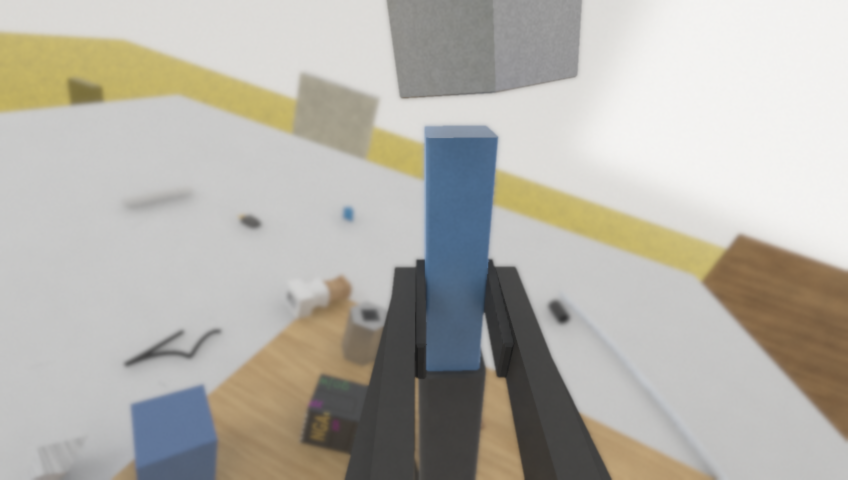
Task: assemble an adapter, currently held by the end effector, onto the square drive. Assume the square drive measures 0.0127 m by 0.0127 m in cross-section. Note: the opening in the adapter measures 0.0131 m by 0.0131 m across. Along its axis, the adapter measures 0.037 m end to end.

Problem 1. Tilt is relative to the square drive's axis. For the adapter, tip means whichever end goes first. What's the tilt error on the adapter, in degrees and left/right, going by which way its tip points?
7° right
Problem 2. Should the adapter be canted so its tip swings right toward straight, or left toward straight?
Left
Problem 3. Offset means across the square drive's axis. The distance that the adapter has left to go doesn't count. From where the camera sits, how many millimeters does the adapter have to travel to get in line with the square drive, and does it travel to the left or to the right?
4 mm, to the left
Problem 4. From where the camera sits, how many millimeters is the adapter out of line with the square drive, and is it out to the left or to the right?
4 mm, to the right
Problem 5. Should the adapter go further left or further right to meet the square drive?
left
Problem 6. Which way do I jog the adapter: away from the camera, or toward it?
away
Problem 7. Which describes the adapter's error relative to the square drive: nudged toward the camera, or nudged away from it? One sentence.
It's nudged toward the camera.
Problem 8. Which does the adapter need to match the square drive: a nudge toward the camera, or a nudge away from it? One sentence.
It needs a nudge away from the camera.
